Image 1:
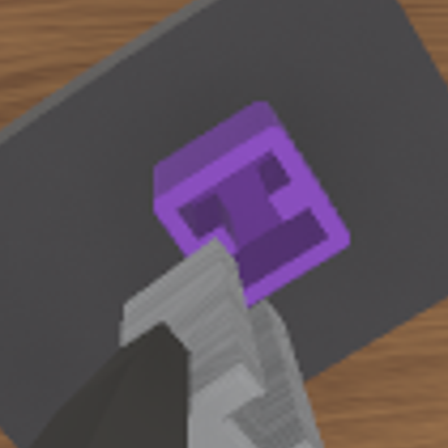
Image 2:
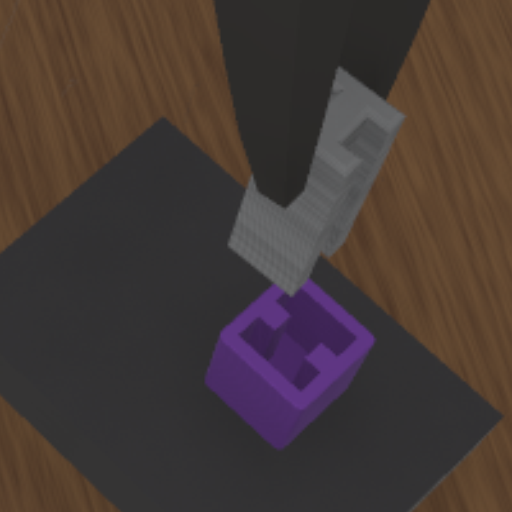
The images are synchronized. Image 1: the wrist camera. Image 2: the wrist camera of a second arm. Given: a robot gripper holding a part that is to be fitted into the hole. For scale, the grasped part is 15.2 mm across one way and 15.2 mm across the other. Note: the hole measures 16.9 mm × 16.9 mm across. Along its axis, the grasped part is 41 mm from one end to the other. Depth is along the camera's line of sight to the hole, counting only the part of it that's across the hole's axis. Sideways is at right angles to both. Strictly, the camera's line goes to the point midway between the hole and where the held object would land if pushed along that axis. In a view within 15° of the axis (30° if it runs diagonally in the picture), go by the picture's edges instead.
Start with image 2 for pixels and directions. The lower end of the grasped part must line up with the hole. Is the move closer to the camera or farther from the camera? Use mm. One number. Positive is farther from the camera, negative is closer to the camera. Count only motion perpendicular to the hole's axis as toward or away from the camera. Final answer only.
-3.9
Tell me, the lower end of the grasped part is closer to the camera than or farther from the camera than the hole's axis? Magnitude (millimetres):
3.9 mm farther
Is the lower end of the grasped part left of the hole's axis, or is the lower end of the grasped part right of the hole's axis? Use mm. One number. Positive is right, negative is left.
-9.1
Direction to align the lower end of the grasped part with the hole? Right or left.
Right
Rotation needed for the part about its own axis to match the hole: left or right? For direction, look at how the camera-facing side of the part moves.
Left
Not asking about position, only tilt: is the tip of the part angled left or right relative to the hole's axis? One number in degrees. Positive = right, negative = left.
-0.4
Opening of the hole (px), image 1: (253, 223)
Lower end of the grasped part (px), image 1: (203, 310)
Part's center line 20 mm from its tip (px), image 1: (212, 373)
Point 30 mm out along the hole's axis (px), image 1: (273, 294)
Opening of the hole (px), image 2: (298, 336)
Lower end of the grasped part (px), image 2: (284, 247)
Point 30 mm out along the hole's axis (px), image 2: (333, 261)
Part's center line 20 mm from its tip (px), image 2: (309, 187)
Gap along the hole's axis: 22.0 mm
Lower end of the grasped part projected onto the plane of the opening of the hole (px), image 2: (262, 303)
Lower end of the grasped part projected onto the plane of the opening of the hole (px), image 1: (197, 256)
